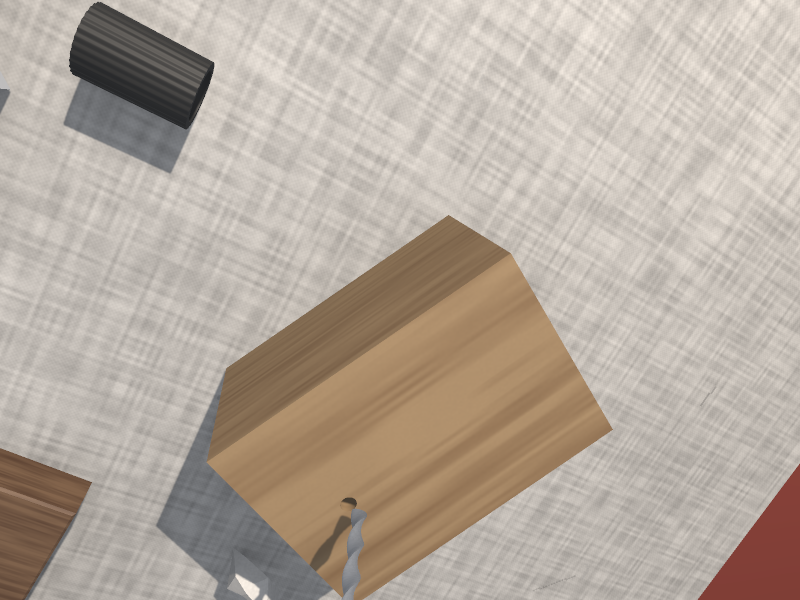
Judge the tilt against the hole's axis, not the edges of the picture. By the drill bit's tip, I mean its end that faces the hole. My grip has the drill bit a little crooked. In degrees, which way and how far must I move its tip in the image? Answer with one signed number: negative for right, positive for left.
12.0°
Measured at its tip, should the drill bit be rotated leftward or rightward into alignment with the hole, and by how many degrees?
Leftward, 12.0°
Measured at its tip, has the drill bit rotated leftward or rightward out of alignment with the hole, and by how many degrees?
Rightward, 12.0°
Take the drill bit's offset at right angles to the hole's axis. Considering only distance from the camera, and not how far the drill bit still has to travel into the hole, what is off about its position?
It is too close to the camera
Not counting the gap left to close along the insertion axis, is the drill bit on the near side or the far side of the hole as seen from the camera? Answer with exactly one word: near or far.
near
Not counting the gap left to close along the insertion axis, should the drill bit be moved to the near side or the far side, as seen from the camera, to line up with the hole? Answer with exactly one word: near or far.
far
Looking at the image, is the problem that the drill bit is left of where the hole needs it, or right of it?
It's right of it.
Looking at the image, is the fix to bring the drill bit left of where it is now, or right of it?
The fix is to bring it left.
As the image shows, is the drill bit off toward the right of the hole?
Yes
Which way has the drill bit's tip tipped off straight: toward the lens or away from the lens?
Away from the lens, by 2.3°.
